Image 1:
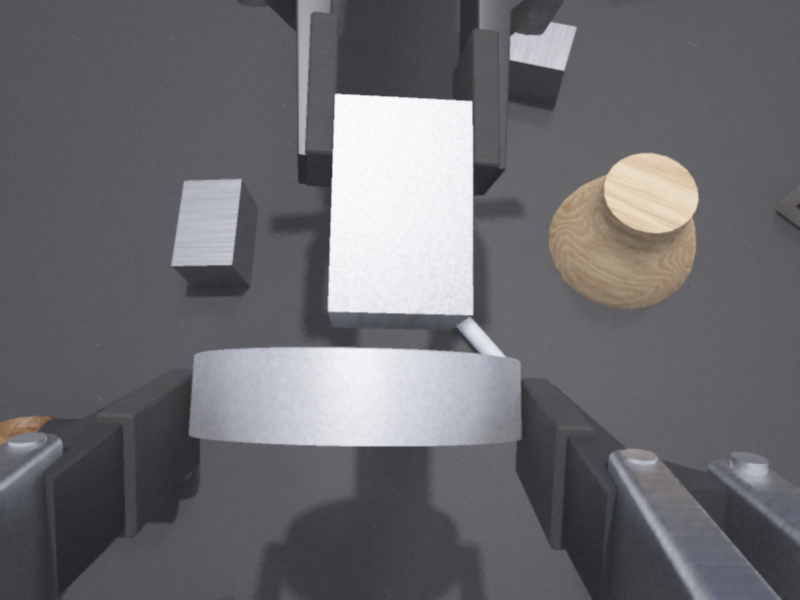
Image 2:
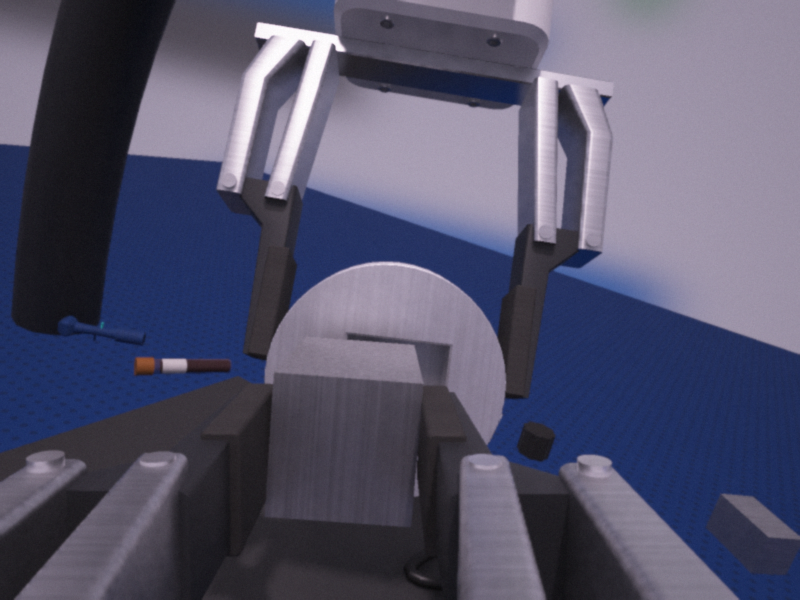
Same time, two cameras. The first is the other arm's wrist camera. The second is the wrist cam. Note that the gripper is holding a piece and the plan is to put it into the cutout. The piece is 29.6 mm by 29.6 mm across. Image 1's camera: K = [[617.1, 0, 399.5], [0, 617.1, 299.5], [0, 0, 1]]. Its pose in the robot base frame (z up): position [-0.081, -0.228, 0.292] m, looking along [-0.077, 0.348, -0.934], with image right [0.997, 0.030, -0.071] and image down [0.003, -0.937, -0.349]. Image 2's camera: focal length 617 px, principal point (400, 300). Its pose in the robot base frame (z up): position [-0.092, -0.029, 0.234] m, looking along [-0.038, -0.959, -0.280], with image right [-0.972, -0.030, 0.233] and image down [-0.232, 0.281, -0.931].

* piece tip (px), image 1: (395, 321)
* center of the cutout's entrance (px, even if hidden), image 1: (349, 361)
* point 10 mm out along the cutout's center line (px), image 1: (350, 317)
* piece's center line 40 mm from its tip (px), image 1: (398, 154)
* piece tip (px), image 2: (356, 393)
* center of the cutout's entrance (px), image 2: (393, 391)
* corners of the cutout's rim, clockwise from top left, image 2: (347, 334), (450, 346), (437, 446), (336, 435)
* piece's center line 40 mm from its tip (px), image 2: (345, 439)
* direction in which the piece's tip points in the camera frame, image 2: [-0.02, -0.09, 1.00]
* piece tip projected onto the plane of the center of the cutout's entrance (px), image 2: (357, 386)
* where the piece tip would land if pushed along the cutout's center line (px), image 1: (395, 362)

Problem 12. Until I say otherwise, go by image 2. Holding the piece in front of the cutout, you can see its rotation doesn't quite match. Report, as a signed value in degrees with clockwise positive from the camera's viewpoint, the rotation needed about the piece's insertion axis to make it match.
+2 degrees

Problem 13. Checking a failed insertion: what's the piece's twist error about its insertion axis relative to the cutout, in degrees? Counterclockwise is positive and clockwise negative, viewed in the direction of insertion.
2°

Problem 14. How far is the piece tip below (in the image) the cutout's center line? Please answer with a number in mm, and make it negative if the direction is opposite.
-1.5

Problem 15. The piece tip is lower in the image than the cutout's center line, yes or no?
no

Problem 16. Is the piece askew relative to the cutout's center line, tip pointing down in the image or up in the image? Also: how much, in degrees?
0°

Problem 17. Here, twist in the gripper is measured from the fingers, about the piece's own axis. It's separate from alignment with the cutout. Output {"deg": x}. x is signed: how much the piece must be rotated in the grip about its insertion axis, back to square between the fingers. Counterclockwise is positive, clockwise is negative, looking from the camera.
{"deg": 4}

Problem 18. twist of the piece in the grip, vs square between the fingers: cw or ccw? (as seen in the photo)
cw

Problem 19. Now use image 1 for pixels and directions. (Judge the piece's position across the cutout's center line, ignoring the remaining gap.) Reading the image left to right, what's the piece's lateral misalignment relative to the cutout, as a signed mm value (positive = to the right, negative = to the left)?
+10.3 mm

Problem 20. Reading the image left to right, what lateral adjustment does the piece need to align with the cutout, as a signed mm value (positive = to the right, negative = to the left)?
-10.3 mm
